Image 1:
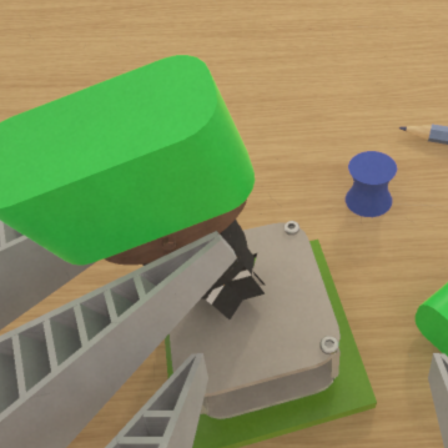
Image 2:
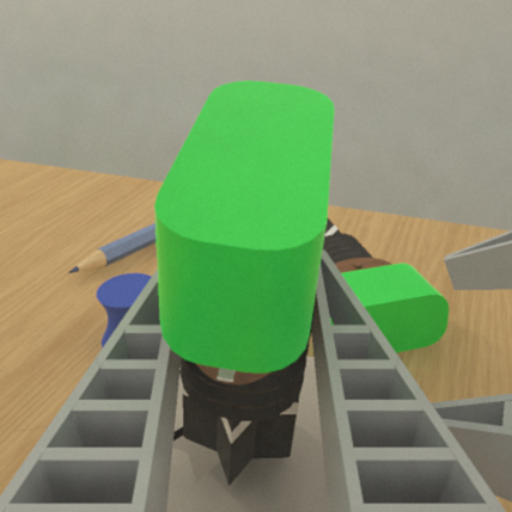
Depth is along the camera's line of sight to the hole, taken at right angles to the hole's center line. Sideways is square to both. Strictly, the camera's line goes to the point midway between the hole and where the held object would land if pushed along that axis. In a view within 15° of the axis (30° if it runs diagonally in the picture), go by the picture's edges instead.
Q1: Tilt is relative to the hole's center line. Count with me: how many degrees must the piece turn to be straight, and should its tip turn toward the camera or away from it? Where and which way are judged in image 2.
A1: 12 degrees, toward the camera.
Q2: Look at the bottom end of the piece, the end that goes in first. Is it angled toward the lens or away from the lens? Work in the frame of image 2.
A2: away
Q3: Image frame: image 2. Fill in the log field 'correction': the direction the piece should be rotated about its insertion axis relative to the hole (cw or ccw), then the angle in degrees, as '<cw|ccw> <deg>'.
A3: cw 2
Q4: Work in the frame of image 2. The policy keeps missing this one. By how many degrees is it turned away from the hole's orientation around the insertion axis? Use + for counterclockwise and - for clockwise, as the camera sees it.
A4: 2°
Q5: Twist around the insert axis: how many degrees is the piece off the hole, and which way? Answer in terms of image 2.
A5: 2°, counterclockwise
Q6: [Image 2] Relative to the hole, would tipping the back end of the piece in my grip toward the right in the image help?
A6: No
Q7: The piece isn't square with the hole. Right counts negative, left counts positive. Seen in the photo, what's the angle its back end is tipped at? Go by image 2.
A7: -3°
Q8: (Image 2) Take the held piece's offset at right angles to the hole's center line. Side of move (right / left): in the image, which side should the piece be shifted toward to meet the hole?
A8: Left
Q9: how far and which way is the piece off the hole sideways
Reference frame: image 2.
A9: 7.0 mm right
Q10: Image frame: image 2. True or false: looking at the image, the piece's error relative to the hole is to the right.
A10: True
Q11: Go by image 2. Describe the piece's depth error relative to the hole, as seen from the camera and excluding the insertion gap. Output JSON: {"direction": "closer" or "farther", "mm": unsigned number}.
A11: {"direction": "closer", "mm": 2.9}
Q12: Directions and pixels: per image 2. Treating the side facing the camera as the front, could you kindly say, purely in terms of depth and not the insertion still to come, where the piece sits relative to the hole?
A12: In front of it
